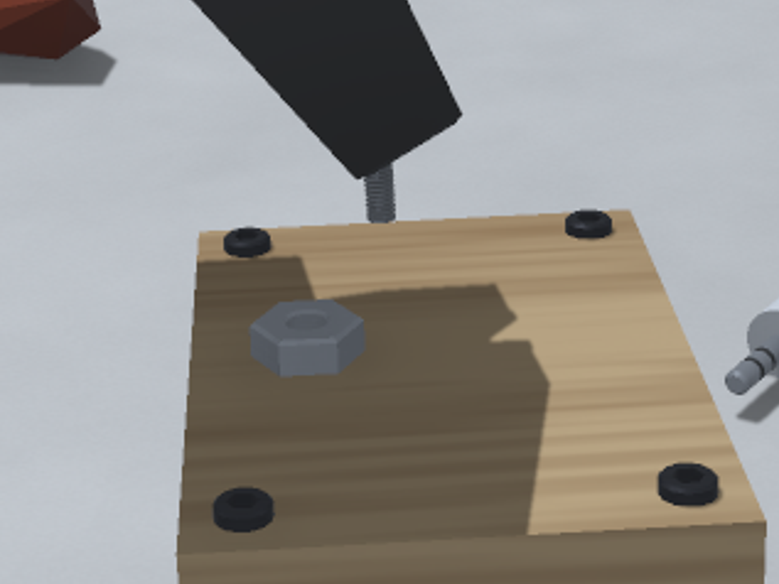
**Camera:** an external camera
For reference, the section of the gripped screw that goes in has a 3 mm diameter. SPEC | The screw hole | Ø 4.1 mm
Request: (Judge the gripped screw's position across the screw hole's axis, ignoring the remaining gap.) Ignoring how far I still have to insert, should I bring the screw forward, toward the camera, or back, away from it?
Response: I should bring it forward.

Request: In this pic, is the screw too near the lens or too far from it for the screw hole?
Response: Too far

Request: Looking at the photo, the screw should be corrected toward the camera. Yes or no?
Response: Yes

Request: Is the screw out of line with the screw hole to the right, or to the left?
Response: right

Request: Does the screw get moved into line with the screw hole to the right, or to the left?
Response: left

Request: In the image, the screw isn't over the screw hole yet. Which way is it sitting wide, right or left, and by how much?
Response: Right, 8 mm
